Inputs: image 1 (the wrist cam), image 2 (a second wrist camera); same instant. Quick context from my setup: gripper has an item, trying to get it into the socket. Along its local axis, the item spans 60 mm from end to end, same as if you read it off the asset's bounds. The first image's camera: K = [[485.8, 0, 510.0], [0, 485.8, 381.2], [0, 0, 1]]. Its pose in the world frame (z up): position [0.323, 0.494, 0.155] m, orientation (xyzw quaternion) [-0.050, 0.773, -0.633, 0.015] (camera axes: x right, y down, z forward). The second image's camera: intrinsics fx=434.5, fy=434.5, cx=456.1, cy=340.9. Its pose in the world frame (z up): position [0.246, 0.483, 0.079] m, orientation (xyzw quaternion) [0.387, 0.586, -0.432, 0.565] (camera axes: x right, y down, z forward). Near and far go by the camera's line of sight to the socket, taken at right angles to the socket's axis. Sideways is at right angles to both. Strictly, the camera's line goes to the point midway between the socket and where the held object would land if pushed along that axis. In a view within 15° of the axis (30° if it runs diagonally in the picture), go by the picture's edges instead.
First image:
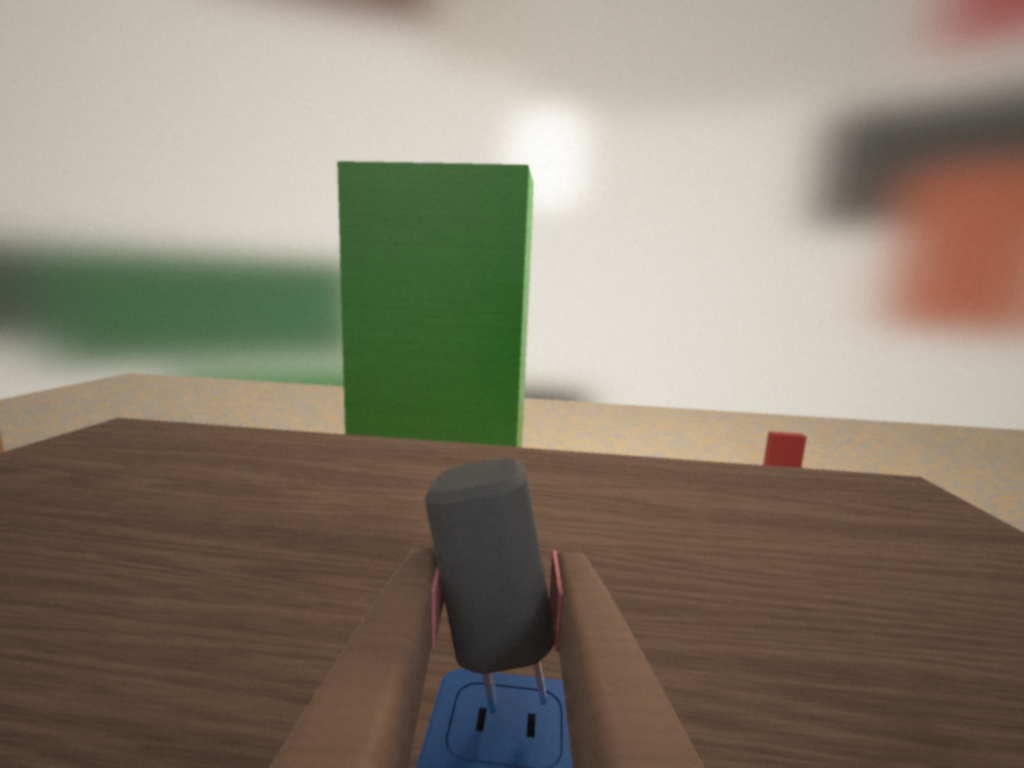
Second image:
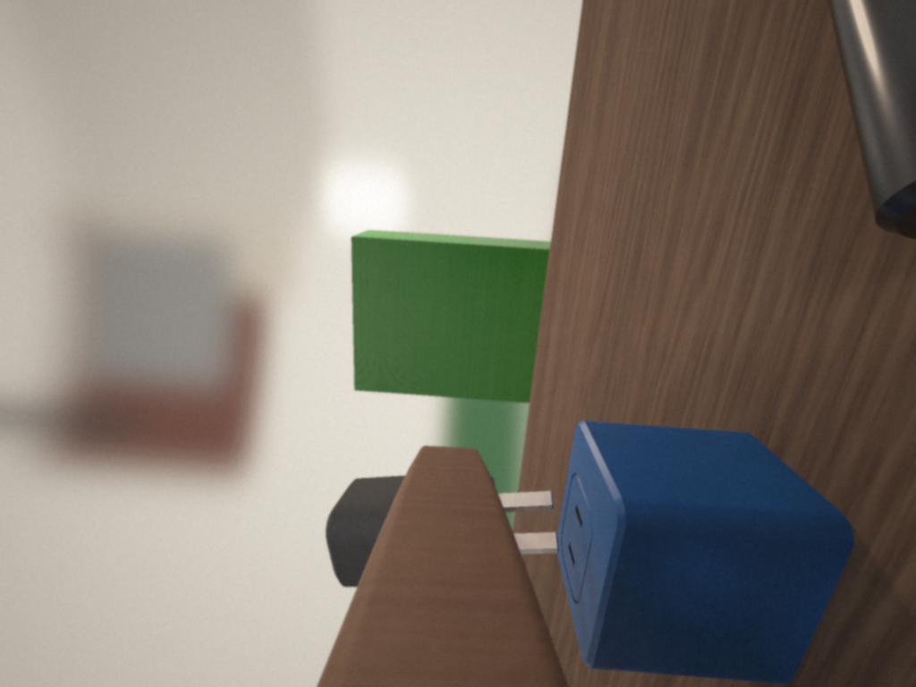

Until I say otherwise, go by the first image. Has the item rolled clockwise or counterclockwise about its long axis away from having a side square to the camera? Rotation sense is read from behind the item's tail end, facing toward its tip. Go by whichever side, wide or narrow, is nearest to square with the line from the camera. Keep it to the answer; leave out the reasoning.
Clockwise
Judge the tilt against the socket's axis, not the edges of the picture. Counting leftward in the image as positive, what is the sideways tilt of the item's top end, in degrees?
12.8°
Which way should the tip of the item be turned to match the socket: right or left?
Left
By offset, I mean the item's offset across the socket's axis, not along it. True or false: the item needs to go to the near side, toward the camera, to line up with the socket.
True
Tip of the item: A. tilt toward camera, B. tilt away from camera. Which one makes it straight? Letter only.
B
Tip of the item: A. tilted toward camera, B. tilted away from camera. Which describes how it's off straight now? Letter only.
A
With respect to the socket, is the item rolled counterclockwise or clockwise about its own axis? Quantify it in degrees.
5.8° counterclockwise
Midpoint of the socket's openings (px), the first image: [506, 722]
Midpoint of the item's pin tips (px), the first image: [518, 700]
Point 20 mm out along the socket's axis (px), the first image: [509, 653]
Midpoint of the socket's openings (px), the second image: [575, 535]
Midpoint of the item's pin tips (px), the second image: [555, 521]
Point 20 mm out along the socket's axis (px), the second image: [499, 529]
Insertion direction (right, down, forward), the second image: [1.00, 0.07, -0.01]
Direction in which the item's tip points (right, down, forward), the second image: [0.98, -0.11, -0.18]
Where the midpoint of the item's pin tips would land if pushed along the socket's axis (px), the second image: [575, 523]
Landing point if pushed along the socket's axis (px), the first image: [517, 718]
